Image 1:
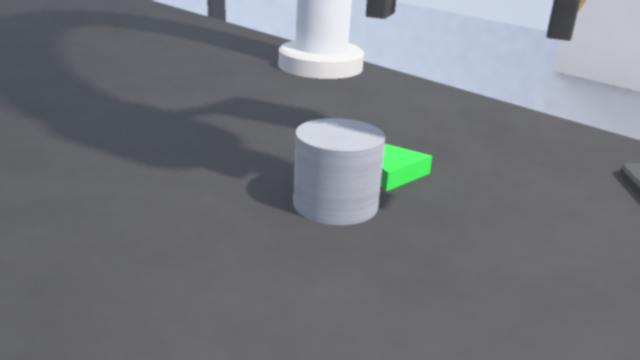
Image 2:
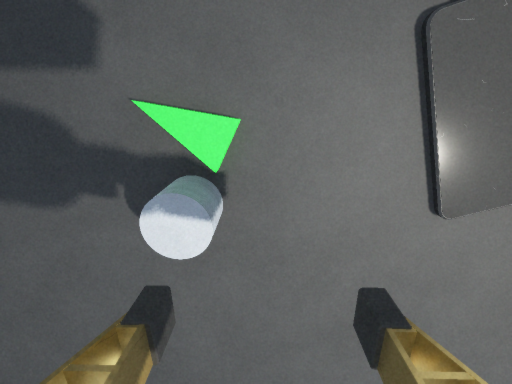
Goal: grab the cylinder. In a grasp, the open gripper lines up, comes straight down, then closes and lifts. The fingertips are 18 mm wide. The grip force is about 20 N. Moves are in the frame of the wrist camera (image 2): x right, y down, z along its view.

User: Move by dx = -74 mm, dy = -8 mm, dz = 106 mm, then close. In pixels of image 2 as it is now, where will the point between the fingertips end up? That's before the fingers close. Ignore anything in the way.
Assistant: (173, 237)

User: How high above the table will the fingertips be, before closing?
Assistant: 12 mm

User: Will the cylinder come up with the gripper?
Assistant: No

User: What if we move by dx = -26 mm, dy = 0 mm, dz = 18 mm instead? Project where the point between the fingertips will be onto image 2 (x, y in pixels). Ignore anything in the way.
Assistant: (208, 288)

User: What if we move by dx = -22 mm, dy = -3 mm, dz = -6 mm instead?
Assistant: (207, 304)

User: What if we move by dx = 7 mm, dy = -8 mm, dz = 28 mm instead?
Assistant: (275, 265)

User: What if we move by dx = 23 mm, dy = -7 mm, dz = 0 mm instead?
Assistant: (318, 289)

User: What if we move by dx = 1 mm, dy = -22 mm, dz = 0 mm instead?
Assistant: (265, 253)

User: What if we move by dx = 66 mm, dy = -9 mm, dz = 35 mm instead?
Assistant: (380, 259)

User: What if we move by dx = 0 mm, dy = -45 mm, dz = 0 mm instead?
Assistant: (263, 197)

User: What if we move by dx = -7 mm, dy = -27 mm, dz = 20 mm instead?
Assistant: (248, 233)
